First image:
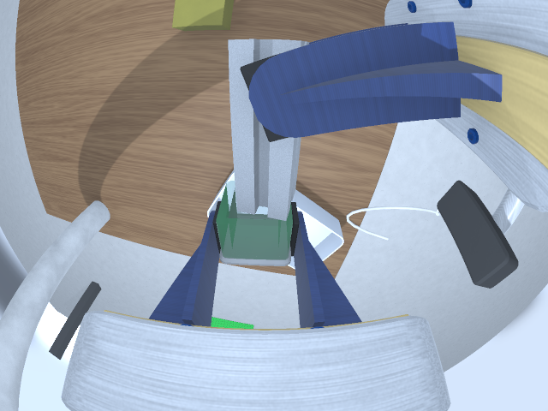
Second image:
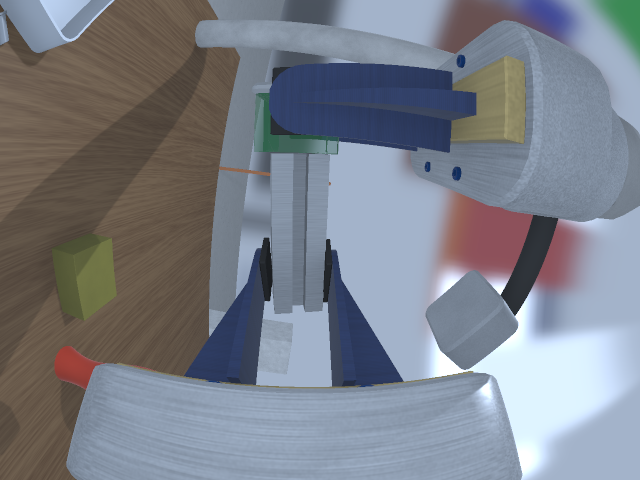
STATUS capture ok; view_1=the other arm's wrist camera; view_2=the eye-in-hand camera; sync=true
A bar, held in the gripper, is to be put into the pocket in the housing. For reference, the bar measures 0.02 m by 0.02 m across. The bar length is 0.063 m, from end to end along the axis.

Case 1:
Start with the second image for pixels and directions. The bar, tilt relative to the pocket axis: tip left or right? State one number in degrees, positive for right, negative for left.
-1

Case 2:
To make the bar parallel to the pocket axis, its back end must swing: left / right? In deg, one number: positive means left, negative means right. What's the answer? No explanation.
1

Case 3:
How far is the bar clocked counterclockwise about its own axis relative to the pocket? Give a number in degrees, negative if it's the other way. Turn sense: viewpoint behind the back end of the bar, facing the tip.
-14

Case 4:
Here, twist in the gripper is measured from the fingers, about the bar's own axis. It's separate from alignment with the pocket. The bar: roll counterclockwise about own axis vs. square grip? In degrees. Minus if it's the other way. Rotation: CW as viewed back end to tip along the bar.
-9

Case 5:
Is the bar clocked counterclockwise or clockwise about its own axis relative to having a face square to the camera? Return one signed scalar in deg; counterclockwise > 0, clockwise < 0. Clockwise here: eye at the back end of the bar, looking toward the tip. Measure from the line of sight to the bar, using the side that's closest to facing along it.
-7

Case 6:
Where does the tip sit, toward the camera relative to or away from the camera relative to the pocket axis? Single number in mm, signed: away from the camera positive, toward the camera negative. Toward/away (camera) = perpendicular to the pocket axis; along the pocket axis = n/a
-5.0

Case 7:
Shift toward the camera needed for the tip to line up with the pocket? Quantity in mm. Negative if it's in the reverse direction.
-5.0
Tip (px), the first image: [267, 200]
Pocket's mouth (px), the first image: [256, 200]
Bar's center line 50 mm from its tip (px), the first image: [271, 77]
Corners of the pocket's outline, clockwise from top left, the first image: [234, 186], [280, 187], [281, 218], [227, 216]
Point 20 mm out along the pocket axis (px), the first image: [255, 158]
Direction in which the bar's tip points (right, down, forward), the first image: [-0.02, 0.76, 0.65]
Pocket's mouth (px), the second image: [299, 152]
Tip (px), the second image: [297, 153]
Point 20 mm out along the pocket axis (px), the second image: [297, 201]
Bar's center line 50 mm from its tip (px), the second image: [295, 274]
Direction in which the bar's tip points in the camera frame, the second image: [0.03, -0.95, -0.33]
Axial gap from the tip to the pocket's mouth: 0.3 mm
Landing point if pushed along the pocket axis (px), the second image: [297, 152]
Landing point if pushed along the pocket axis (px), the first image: [267, 201]
